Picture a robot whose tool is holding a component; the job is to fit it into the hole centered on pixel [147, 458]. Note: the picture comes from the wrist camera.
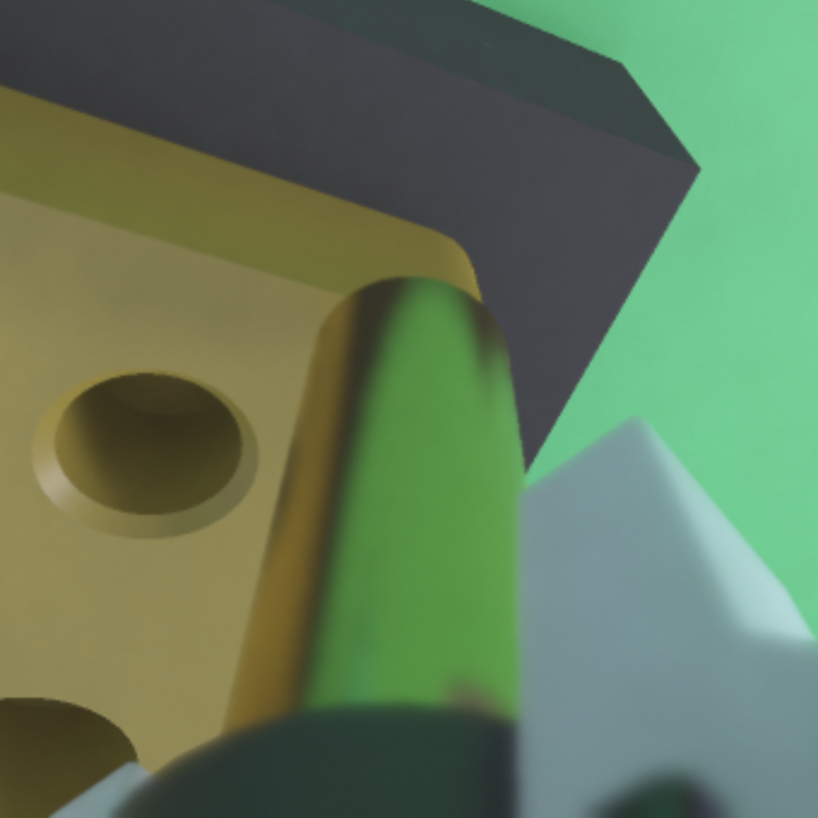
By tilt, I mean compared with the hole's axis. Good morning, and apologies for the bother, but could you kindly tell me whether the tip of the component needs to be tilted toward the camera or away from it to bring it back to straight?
Toward
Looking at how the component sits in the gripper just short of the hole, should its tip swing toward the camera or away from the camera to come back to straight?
Its tip should swing 7° toward the camera.
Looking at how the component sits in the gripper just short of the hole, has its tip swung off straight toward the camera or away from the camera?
Its tip has swung 7° away from the camera.
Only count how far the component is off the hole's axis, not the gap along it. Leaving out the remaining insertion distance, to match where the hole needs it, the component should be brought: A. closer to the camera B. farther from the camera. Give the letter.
B
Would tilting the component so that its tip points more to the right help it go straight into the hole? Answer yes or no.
no
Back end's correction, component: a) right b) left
a
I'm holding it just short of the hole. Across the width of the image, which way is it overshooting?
To the right.
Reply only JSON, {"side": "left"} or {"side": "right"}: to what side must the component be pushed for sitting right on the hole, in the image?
{"side": "left"}
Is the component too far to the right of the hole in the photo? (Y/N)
Y
